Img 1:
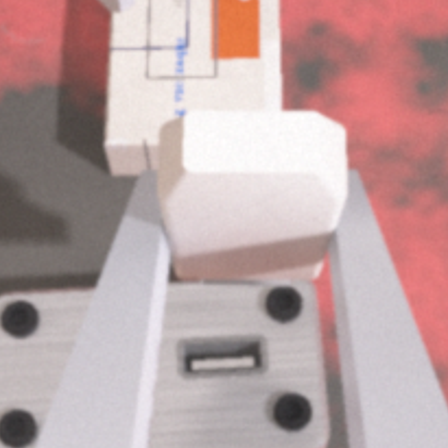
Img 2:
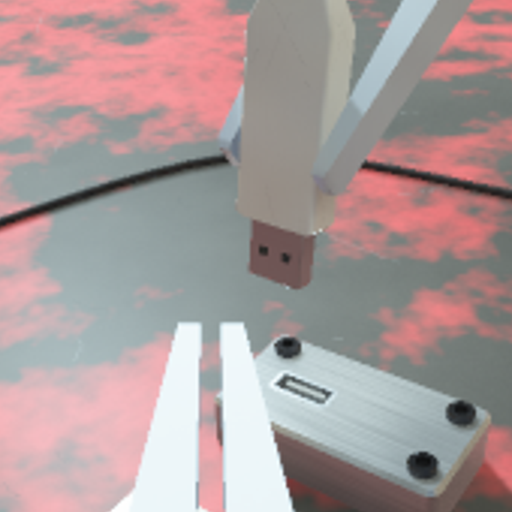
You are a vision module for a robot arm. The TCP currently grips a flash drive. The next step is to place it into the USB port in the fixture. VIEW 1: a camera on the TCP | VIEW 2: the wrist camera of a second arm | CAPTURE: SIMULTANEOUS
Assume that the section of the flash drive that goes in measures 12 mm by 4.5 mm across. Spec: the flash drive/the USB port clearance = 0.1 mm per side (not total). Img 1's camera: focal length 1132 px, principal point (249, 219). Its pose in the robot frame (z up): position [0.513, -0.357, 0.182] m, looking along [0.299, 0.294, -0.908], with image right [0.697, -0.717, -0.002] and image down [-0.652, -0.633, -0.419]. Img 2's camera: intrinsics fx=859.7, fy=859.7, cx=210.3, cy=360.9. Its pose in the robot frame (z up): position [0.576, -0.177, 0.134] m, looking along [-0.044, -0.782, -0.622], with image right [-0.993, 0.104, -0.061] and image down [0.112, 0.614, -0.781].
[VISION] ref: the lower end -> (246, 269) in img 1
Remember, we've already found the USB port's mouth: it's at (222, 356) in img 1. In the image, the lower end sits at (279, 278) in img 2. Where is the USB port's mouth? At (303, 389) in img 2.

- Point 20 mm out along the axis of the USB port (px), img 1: (219, 312)
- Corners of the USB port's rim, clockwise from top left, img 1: (182, 344), (260, 339), (262, 368), (183, 373)
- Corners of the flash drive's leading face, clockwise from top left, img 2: (247, 272), (261, 265), (311, 283), (297, 291)
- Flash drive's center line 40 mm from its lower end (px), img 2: (296, 65)
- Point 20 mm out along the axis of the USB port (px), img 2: (304, 313)
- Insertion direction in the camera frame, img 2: [0.06, 0.78, 0.62]
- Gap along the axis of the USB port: 28.6 mm
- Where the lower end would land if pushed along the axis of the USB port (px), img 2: (280, 389)
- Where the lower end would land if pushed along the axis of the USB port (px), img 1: (247, 338)
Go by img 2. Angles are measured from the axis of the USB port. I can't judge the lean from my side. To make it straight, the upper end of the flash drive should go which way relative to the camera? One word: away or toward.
toward
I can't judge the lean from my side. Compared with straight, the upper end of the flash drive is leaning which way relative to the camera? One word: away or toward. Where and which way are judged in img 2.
away
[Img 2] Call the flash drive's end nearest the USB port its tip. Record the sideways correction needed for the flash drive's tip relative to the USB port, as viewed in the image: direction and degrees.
Right, 5°
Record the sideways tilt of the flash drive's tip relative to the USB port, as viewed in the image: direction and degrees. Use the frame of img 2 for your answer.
Left, 5°
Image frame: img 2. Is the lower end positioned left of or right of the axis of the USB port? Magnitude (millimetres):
Left, 4.9 mm
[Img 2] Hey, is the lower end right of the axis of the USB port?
No
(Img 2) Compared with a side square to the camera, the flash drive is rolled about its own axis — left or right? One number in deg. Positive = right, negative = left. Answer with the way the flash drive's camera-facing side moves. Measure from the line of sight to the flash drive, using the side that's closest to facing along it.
-34
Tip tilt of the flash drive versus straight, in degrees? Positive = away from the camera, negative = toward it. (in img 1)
+10°
